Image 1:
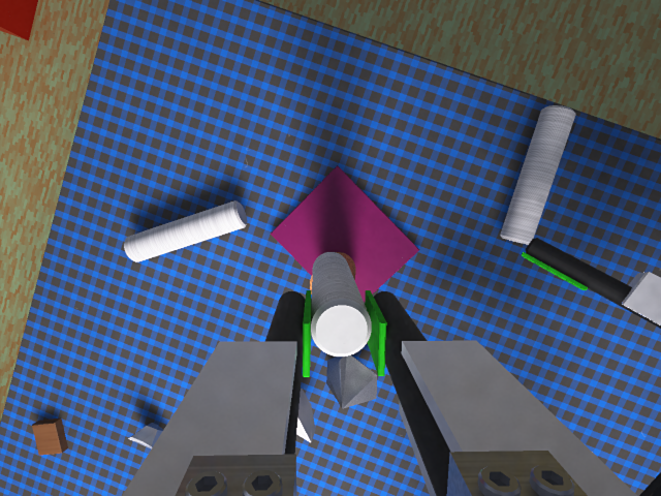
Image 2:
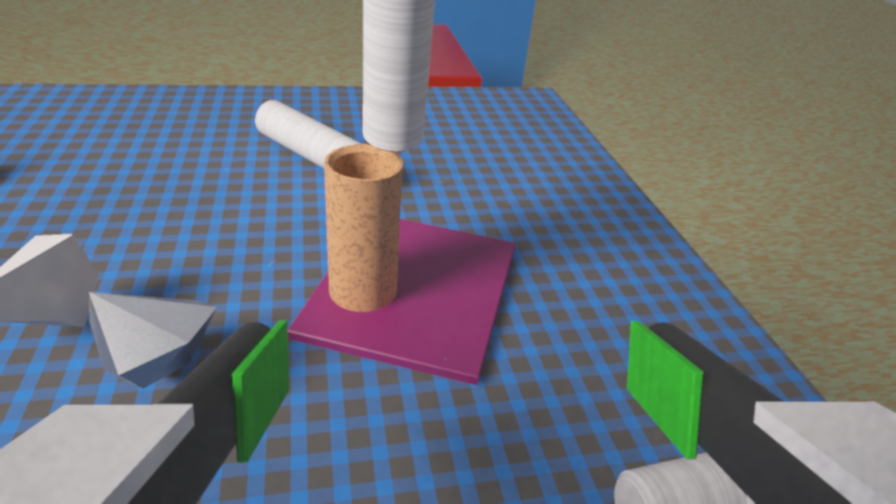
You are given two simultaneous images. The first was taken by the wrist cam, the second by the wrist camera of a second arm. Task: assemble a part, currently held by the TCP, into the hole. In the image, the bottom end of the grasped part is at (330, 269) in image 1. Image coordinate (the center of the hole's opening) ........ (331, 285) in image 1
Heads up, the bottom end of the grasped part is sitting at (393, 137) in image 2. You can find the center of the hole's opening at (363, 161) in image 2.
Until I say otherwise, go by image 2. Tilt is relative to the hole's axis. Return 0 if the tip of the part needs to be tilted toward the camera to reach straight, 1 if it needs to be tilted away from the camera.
0

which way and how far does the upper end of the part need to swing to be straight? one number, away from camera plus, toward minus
+8°

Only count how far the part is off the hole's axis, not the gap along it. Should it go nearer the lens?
Yes

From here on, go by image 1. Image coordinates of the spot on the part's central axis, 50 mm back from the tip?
(334, 289)

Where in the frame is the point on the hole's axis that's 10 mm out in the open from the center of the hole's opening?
(330, 288)

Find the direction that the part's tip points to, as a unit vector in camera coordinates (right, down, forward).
[-0.04, -0.17, 0.99]

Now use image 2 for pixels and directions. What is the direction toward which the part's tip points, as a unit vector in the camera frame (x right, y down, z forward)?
[-0.10, 0.72, 0.69]

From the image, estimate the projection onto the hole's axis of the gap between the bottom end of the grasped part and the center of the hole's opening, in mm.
8.2 mm

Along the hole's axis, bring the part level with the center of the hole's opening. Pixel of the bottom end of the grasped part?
(392, 155)

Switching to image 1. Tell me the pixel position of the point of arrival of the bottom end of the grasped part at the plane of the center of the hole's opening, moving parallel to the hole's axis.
(331, 267)

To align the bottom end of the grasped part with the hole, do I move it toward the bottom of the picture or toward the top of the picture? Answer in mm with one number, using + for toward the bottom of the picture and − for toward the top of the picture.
13.1

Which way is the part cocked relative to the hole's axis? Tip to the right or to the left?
Left

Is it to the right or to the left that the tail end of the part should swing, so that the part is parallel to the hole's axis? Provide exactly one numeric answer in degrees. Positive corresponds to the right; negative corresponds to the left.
-7
